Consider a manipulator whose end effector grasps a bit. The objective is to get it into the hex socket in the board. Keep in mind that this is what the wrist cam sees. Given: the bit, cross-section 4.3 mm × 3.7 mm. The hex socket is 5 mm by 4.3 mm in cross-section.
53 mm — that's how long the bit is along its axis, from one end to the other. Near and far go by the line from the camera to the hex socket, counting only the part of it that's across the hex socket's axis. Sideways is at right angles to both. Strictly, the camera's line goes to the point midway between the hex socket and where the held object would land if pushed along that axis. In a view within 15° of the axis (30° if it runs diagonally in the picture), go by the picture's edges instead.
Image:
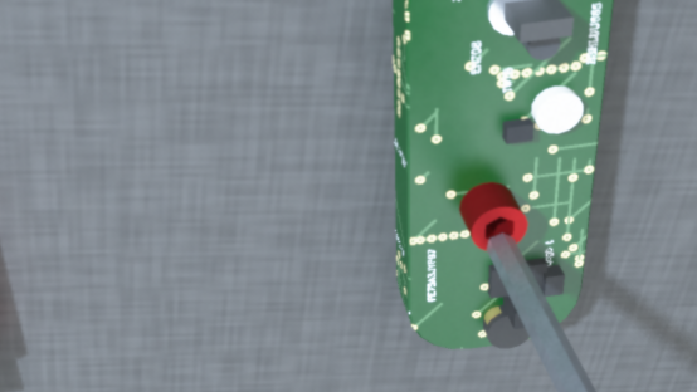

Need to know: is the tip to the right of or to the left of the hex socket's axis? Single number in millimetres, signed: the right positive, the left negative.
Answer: -0.9
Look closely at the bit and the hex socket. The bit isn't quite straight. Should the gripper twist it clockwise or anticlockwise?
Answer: anticlockwise
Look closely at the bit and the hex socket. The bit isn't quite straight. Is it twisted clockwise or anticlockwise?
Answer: clockwise
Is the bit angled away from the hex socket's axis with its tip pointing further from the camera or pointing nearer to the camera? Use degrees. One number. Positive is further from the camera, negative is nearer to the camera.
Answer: -3
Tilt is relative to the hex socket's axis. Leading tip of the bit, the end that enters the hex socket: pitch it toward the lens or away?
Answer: Away
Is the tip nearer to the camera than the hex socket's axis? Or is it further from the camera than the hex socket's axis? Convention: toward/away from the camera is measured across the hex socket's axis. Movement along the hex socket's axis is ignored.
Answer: further
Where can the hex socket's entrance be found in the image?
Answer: (499, 229)
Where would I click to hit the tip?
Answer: (499, 242)
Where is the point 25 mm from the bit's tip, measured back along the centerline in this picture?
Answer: (566, 372)
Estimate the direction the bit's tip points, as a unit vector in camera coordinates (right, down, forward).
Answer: [-0.10, -0.55, 0.83]
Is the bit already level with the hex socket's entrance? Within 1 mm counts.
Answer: yes
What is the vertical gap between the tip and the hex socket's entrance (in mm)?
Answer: 0.2 mm
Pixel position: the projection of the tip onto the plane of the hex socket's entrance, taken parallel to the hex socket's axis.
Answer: (498, 241)
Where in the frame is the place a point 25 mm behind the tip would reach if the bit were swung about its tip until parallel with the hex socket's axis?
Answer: (562, 367)
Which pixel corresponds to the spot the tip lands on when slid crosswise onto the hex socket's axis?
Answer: (500, 230)
